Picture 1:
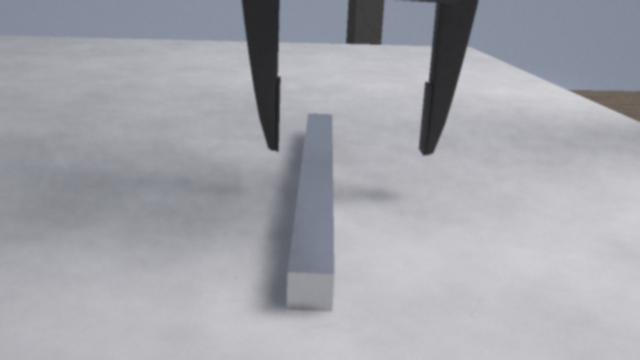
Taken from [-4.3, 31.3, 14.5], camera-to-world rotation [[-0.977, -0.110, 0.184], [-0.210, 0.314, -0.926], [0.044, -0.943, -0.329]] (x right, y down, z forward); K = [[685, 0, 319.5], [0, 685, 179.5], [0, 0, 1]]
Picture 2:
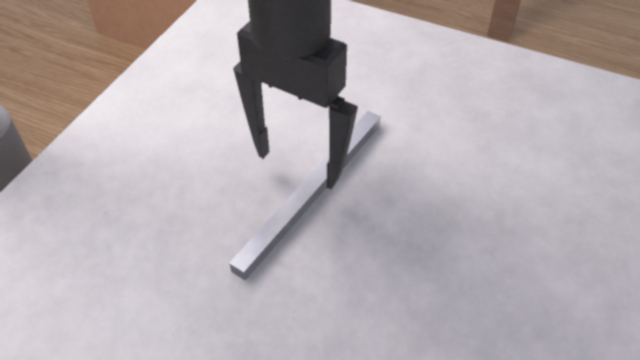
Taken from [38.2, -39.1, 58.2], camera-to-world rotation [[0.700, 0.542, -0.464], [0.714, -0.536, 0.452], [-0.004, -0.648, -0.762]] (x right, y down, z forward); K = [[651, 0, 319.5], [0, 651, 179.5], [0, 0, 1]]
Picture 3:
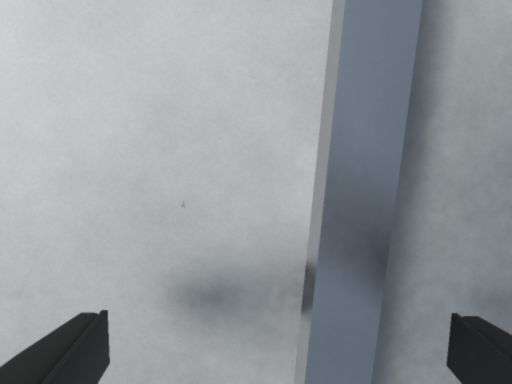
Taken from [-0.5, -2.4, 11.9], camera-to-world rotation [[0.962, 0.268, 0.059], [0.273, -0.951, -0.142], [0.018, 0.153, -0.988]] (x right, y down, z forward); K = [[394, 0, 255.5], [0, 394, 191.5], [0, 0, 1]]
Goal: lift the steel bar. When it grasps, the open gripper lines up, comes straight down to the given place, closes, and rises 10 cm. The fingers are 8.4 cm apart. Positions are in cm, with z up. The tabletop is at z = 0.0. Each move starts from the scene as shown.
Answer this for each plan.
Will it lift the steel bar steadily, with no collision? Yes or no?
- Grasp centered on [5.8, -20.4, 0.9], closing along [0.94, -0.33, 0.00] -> No
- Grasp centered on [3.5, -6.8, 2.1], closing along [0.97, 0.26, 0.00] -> No
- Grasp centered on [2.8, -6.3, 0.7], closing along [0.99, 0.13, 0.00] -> Yes
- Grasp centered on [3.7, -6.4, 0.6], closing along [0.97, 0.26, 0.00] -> Yes
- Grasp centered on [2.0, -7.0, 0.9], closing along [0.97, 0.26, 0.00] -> Yes
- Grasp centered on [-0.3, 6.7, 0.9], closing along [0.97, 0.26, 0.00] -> No
